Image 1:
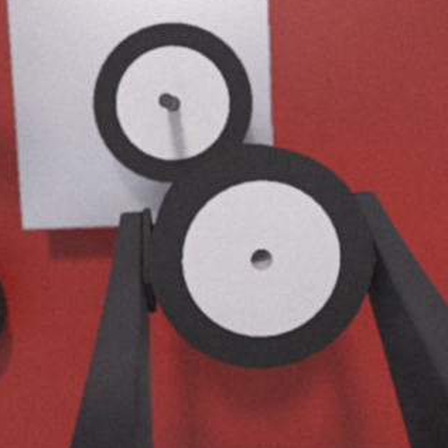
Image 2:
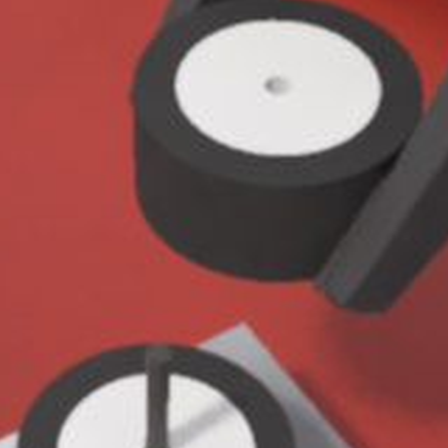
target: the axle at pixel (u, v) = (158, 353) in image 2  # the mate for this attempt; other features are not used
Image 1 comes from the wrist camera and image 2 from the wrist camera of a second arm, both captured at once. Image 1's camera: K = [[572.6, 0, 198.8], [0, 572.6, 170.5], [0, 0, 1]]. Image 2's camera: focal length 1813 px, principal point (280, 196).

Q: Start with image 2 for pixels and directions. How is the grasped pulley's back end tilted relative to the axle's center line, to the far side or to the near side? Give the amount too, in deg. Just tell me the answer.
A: 2° to the far side
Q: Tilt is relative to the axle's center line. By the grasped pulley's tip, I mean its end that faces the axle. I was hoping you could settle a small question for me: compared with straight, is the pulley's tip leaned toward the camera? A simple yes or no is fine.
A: Yes
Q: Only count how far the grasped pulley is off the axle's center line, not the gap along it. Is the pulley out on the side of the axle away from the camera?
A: Yes
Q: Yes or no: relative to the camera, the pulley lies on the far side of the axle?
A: Yes
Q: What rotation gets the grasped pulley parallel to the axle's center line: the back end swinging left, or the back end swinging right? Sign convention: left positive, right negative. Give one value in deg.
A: -2
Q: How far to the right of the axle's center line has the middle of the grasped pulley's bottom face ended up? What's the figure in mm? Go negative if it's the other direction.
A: 13.1
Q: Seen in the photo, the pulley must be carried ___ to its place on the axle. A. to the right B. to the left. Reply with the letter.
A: B
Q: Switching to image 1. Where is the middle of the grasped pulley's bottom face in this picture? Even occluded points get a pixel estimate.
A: (249, 238)
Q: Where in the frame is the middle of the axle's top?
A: (165, 100)
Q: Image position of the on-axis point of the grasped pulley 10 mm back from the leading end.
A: (255, 249)
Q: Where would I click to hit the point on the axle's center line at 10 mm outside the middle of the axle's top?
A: (161, 98)
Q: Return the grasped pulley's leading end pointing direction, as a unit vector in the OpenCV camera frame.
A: [-0.03, -0.08, 1.00]
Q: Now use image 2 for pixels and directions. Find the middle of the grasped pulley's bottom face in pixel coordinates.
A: (273, 185)
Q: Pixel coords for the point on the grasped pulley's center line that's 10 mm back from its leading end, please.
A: (276, 129)
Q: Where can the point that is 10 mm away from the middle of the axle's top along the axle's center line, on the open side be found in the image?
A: (160, 299)
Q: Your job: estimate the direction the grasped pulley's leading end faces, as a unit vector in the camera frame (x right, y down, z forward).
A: [-0.04, 0.72, 0.70]
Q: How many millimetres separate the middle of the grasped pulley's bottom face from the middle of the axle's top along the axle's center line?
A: 1.7 mm
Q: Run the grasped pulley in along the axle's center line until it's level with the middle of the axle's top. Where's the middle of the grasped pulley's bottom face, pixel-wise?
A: (272, 195)
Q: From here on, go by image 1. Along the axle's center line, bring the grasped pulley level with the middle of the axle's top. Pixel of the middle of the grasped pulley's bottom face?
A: (248, 236)
